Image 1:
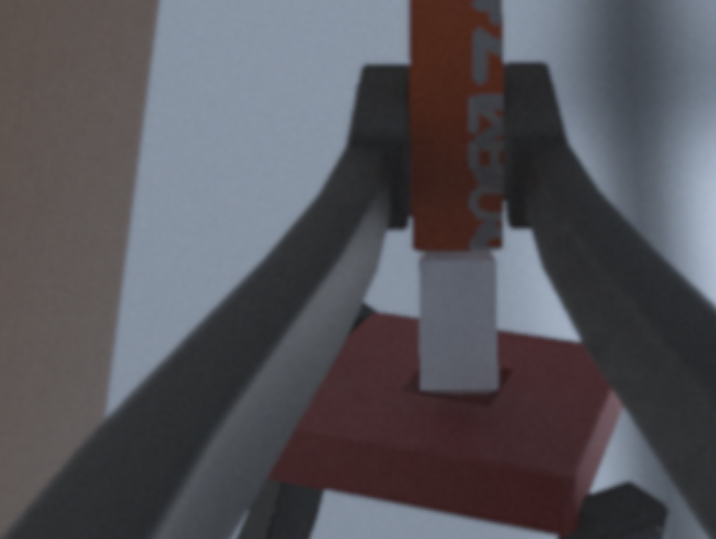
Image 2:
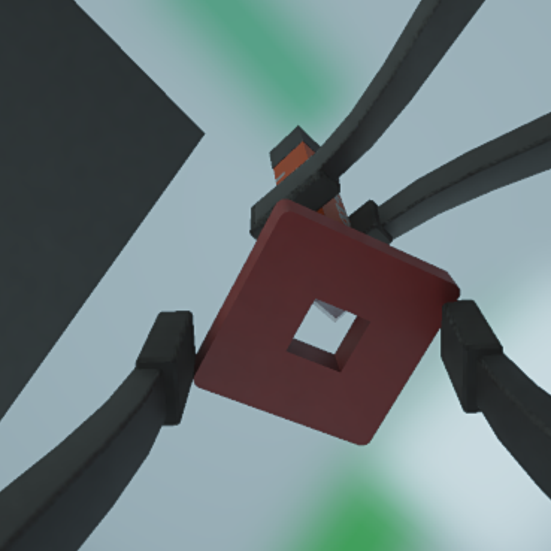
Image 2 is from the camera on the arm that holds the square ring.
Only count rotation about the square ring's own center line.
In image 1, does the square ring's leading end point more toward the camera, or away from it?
Toward
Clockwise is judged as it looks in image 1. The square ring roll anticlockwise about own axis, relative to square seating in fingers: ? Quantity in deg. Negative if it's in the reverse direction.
30
